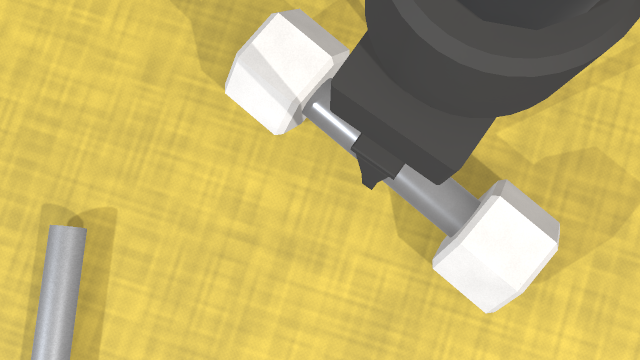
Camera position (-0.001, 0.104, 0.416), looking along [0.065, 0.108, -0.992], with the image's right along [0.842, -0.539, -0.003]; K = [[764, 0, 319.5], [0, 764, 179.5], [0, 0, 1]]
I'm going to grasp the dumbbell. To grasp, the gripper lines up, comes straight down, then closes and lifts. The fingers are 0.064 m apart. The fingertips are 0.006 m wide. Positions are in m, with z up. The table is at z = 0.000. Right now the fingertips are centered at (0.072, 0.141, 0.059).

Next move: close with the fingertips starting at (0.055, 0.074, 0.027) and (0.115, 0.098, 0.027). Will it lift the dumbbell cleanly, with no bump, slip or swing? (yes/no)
no
